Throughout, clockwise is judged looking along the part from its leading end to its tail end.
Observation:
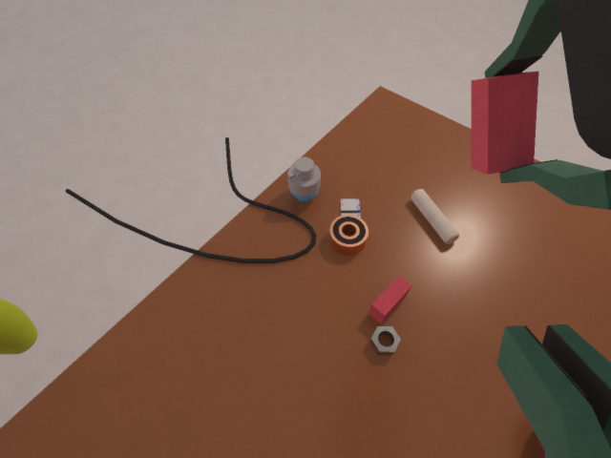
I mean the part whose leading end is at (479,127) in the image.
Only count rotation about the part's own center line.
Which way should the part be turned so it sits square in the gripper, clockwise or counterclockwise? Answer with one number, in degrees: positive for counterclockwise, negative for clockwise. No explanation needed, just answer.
19
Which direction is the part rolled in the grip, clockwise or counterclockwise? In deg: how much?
clockwise, 19°
